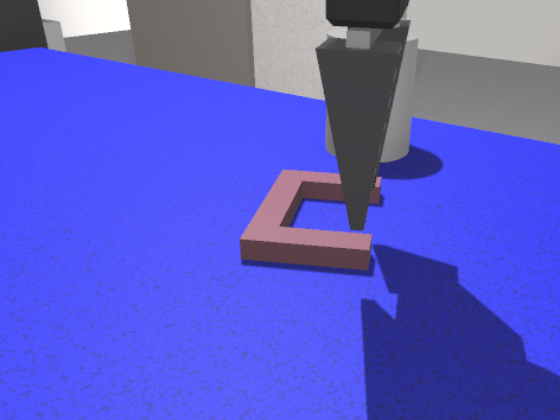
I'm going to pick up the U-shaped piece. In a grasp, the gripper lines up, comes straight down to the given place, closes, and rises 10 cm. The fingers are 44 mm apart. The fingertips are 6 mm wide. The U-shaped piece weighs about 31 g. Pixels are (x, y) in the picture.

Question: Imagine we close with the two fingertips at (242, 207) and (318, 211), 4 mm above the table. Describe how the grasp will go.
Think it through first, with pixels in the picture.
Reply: Way in: clear.
The fingers overlap it by 7 mm from their tips.
Width at the pads: 15 mm
Once gripped, the pads press on it head-on.
Weight: about 31 g
Center of mass: (306, 211), 18 mm horizontally from the middle of where it's gripped
The pads can hold that.
Answer: It's held firmly, and lifts cleanly.
